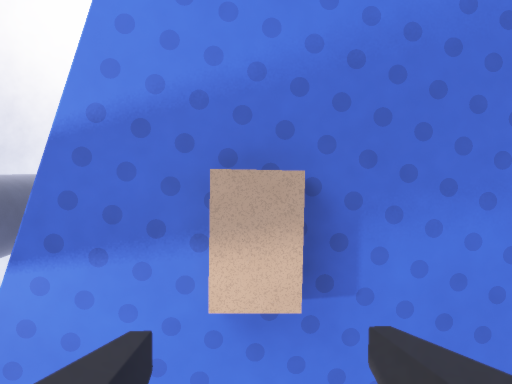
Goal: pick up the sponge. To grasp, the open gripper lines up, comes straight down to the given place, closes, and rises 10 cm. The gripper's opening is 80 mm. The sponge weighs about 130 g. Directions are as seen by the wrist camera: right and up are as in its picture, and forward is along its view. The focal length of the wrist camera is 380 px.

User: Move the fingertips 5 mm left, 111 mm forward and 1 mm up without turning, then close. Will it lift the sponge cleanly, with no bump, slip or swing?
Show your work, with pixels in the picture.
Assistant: Open fingertips: (191, 277) and (312, 276)
Their height above the table: 31 mm
Way in: clear.
Between the pads: nothing. They close 3 mm short of it.
Answer: No.

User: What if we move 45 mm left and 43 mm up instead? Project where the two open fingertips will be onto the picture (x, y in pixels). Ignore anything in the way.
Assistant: (28, 231) and (247, 230)

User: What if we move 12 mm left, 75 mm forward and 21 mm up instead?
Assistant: (168, 256) and (309, 255)

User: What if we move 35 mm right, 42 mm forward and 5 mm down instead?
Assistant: (251, 323) and (415, 320)

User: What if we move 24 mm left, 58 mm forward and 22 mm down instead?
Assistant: (136, 345) and (290, 342)

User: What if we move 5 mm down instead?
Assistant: (152, 364) and (368, 359)

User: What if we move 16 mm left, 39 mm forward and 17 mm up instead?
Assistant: (141, 279) and (311, 277)

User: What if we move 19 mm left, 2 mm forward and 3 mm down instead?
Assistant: (103, 354) and (316, 349)
